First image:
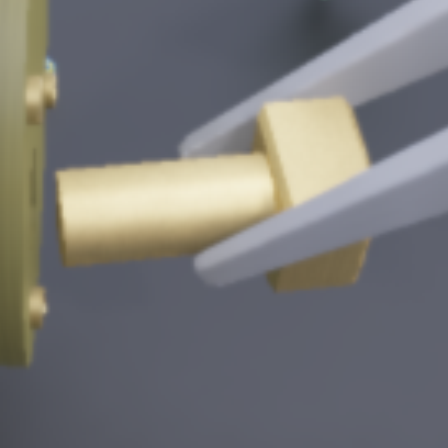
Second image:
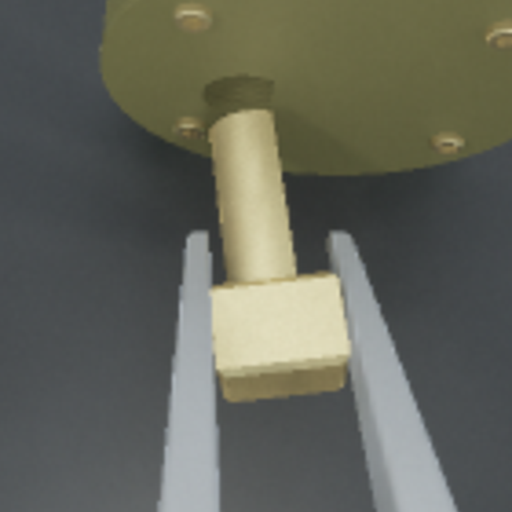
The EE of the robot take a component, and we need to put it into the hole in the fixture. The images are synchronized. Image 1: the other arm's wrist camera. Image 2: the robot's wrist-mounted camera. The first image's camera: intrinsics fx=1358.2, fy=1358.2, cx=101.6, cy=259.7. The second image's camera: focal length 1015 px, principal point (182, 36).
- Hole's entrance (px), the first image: (33, 198)
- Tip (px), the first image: (59, 218)
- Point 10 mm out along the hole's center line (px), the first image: (110, 200)
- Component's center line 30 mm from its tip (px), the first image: (281, 198)
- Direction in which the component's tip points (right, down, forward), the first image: [-0.99, 0.09, -0.11]
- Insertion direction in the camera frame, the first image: [-1.00, -0.03, -0.01]
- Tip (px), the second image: (249, 128)
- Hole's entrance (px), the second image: (245, 96)
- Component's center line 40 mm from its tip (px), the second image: (284, 383)
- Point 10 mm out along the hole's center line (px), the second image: (242, 153)
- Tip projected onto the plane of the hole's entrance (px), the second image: (250, 110)
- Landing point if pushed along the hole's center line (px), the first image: (33, 217)
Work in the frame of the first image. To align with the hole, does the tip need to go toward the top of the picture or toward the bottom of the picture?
Up
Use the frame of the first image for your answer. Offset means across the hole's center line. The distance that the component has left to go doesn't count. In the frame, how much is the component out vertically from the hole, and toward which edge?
3 mm, toward the bottom edge
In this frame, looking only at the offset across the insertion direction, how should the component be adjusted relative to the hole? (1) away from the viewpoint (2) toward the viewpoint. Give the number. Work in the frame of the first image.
2
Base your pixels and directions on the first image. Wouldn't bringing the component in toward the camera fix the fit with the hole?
Yes
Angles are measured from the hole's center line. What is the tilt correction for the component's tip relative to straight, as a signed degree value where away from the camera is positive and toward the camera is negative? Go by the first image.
+5.6°
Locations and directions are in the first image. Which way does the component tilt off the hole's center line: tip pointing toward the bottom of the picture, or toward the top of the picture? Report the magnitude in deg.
Down, 6.9°
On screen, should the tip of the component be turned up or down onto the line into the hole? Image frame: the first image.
up
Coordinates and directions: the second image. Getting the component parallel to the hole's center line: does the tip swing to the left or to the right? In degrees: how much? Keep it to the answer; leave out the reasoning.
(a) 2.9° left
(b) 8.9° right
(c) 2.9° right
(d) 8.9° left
b
